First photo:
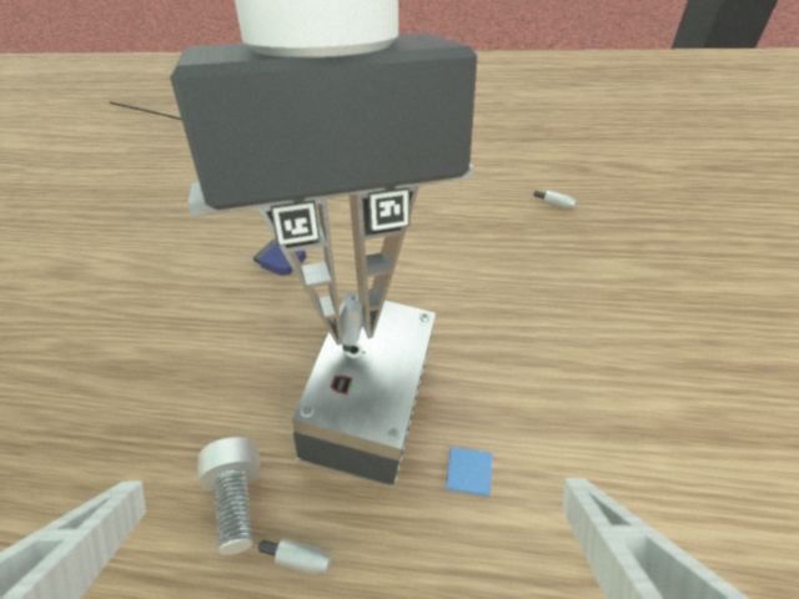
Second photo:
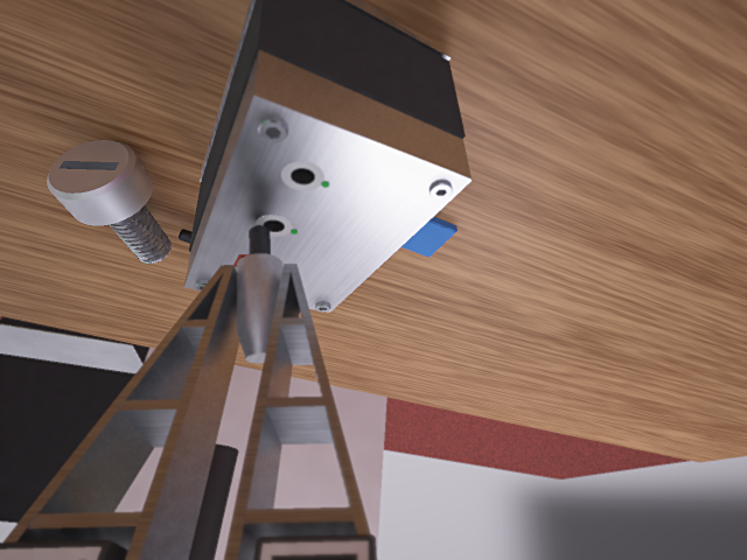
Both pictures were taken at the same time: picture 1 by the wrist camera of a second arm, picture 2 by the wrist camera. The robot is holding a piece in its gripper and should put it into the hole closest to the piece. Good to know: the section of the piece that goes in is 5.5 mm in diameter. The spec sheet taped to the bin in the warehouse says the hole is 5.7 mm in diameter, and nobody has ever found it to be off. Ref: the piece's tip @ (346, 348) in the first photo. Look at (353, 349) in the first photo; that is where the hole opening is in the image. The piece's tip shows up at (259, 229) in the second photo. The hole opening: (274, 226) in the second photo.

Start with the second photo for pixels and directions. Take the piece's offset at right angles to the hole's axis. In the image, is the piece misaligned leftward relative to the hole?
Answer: Yes
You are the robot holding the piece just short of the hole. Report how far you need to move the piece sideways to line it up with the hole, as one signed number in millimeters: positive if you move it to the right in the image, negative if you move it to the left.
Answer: +3.7 mm
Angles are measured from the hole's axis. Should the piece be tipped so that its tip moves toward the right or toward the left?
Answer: Its tip should move toward the right.
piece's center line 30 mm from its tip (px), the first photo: (352, 313)
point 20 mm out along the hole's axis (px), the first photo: (354, 326)
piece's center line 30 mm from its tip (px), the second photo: (262, 334)
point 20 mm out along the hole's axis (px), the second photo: (269, 291)
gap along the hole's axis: 1.4 mm
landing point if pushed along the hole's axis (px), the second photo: (259, 225)
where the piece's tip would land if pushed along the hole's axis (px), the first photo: (346, 349)
